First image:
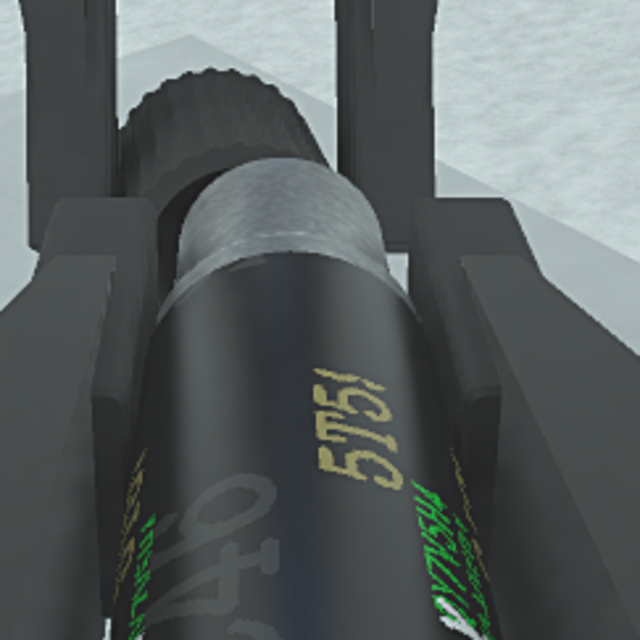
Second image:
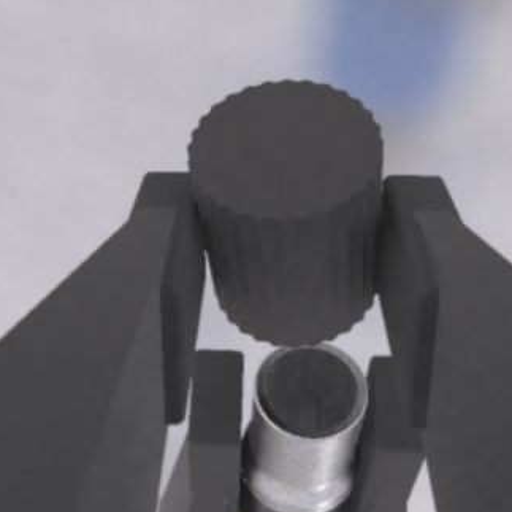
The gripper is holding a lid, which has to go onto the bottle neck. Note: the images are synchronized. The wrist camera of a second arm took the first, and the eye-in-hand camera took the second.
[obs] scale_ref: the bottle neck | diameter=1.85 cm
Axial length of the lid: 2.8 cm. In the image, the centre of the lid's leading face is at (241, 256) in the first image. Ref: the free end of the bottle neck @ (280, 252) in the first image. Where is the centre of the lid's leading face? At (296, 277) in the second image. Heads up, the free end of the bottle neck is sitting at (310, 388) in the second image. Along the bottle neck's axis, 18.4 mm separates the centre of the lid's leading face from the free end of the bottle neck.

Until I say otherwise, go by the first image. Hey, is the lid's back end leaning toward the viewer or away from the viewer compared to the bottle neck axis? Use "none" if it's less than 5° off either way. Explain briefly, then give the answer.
Leading end at (241, 256)
20 mm back along its center line: (220, 190)
If it were straight, that would be at (241, 189)
The difference has a component of 0.0 px away from the viewer
At about 8.11 px/mm, that's 0.0 / 8.11 = 0.0 mm
Its back end leans asin(0.0 / 20) = 0° that way
So: none
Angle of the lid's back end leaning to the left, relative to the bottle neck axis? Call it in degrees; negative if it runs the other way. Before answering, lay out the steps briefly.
Leading end at (241, 256)
20 mm back along its center line: (220, 190)
If it were straight, that would be at (241, 189)
The difference has a component of 21.1 px to the left
At about 8.62 px/mm, that's 21.1 / 8.62 = 2.4 mm
Its back end leans asin(2.4 / 20) = 7° that way, so its leading end points to the right
So: 7
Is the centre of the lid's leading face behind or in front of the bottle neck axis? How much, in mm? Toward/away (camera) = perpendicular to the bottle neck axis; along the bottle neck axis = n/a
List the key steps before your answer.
The first image: leading end at (241, 256), bottle neck at (280, 252)
The second image: leading end at (296, 277), bottle neck at (310, 388)
Let g be the gap along the axis, d the offset away from the first image's camera, and s the offset to the right in the first image
s ≈ -3.8 mm
In the first image it looks -0.2 mm out along the axis: 0.39 g - 0.92 d - 0.03 s = -0.2
In the second image it looks 15.7 mm out along the axis: 0.5 g + 0.86 d + 0.11 s = 15.7
Solving: g = 18.3 mm, d = 8.1 mm
So: behind, 8.1 mm
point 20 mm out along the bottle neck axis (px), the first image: (276, 177)
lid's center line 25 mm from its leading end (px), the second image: (285, 161)
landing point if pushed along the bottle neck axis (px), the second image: (288, 343)
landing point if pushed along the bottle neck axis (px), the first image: (241, 333)
